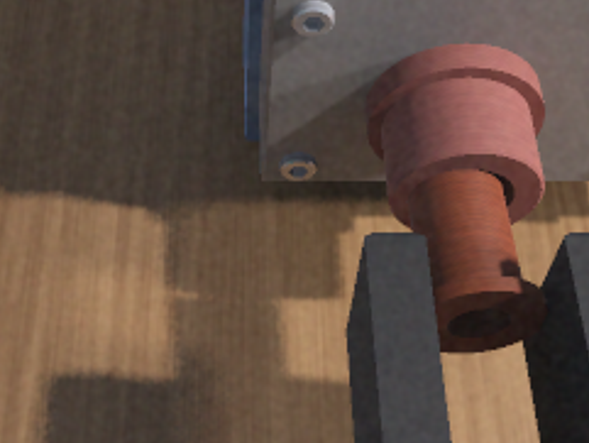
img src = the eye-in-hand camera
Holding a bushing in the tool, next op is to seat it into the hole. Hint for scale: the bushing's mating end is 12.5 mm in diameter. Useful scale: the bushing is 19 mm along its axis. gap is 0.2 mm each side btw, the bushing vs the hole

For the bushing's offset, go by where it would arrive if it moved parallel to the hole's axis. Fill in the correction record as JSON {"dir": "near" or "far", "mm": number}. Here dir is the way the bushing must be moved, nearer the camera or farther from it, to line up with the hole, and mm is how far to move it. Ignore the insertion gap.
{"dir": "far", "mm": 3}
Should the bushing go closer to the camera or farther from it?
Farther
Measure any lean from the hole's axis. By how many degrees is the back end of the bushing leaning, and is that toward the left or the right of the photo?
2°, toward the right.
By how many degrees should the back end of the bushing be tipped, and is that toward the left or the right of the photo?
2°, toward the left.
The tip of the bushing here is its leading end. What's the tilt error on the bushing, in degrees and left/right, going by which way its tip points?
2° left
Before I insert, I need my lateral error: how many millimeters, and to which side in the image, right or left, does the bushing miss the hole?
1 mm, left
